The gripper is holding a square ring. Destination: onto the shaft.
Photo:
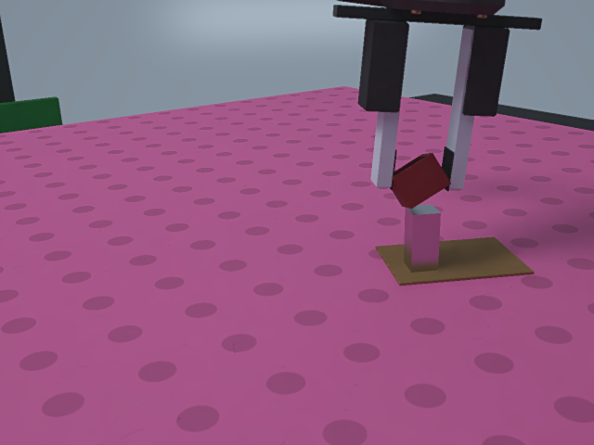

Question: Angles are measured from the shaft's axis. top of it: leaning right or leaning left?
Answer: left

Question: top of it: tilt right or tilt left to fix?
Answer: right

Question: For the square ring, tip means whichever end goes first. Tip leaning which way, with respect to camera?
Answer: Toward the camera.

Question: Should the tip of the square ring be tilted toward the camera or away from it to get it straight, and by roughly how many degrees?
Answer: Away from the camera, 7°

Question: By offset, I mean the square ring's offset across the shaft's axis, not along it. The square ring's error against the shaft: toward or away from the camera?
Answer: Toward

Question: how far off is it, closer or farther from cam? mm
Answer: closer, 3.3 mm

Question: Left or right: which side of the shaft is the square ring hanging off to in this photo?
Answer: right
